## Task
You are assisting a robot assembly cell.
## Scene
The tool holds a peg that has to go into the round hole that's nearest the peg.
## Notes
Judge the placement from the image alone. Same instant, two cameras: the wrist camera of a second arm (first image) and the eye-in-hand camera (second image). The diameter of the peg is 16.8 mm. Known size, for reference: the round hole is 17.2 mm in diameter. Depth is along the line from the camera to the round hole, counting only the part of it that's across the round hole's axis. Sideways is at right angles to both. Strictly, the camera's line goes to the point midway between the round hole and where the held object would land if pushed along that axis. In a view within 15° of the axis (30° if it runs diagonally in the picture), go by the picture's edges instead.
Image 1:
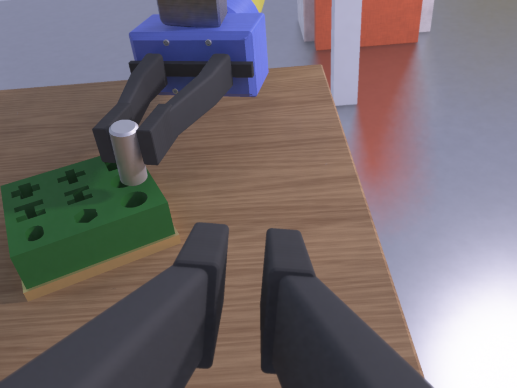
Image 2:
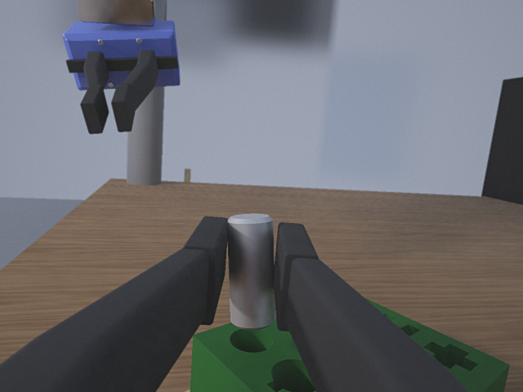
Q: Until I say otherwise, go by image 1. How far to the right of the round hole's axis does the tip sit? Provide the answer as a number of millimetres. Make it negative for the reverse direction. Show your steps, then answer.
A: Tip at [134, 178], round hole at [133, 199]
Gap along the axis ≈ 11.2 mm
Pushed straight in, it lands at [138, 193]
Its miss has a component of 5.8 px right
Scale that way ≈ 1.61 px/mm
Offset = 5.8 / 1.61 = 3.6 mm
=> 3.6

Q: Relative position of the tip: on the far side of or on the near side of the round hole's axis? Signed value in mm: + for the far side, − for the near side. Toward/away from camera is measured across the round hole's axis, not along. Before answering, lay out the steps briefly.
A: Image 1: tip at [134, 178], round hole at [133, 199]
Image 2: tip at [253, 322], round hole at [251, 339]
Let g be the gap along the axis, d the offset away from image 1's camera, and s the offset to the right in image 1
s ≈ 3.6 mm
In image 1 it looks 12.5 mm out along the axis: 0.83 g + 0.56 d = 12.5
In image 2 it looks 6.1 mm out along the axis: 0.85 g - 0.43 d - 0.29 s = 6.1
Solving: g = 11.3 mm, d = 5.6 mm
=> 5.6

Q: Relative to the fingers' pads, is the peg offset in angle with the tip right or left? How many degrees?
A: Left, 6°

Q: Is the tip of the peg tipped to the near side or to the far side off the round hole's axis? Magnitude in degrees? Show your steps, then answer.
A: If it were straight, the peg would be seen about 58° from end-on
It's seen about 50° from end-on
Its upper end leans 58 - 50 = 8° to the near side, so its tip points to the far side
=> Far side, 8°
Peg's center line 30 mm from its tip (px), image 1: [126, 140]
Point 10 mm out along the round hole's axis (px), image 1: [130, 186]
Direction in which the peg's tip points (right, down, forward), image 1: [-0.01, 0.74, 0.68]
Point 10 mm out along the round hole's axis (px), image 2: [253, 316]
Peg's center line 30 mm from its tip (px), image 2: [250, 242]
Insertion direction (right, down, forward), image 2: [-0.08, 0.98, 0.17]
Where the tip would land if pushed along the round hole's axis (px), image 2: [250, 349]
